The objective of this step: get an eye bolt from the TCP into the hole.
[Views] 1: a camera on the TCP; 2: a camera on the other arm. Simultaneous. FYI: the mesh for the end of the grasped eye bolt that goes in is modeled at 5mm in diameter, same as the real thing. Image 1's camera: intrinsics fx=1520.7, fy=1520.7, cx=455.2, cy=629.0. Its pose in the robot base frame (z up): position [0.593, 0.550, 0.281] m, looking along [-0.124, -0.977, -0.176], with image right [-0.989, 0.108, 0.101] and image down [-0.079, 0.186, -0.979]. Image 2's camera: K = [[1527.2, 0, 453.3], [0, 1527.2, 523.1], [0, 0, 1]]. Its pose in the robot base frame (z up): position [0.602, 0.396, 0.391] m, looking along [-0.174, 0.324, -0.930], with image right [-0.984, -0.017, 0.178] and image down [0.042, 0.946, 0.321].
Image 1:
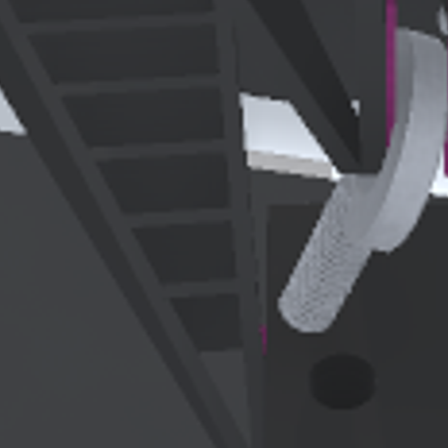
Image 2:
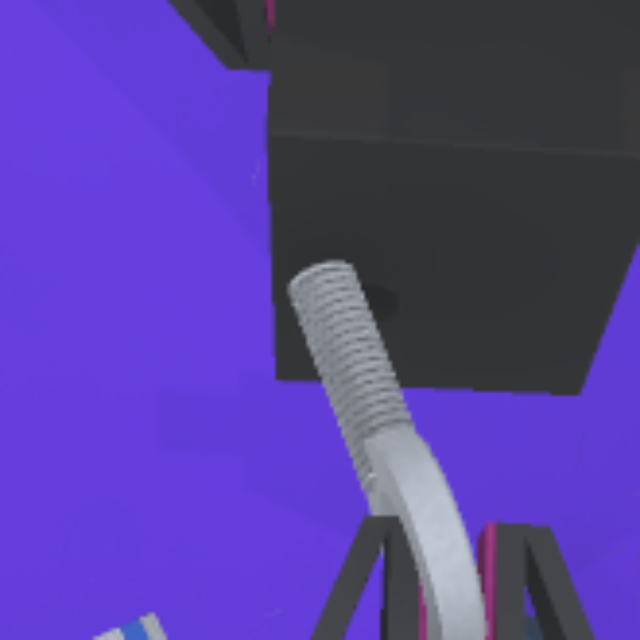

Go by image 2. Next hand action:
Tilt the eye bolt's back end 21° left, pivoting on its tip. Shift the eye bolt 3 mm right and 6 mm away from the camera. Then push it straight in.
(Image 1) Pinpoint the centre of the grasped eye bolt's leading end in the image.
(306, 311)
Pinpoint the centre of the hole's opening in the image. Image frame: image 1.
(342, 381)
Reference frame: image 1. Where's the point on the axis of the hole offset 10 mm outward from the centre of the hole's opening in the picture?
(338, 303)
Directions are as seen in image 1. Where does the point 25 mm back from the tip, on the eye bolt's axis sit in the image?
(413, 104)
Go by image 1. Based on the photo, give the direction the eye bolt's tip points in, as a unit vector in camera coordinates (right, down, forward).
[-0.40, 0.44, 0.81]
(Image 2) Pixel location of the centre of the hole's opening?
(361, 304)
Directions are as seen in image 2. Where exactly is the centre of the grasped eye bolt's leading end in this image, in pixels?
(320, 279)
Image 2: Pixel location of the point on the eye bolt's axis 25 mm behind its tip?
(443, 602)
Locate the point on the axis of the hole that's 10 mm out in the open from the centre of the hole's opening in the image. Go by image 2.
(356, 426)
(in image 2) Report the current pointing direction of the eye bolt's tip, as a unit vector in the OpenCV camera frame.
[-0.35, -0.89, 0.28]
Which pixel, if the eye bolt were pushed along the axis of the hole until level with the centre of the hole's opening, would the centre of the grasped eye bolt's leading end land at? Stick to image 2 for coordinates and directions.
(321, 257)
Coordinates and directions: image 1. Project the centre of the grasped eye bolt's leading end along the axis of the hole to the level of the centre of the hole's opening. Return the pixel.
(307, 324)
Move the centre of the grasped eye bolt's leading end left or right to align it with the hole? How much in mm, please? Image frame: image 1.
right, 3 mm
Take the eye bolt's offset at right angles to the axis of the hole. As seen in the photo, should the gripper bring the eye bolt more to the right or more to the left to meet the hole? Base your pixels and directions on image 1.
It should bring it more to the right.
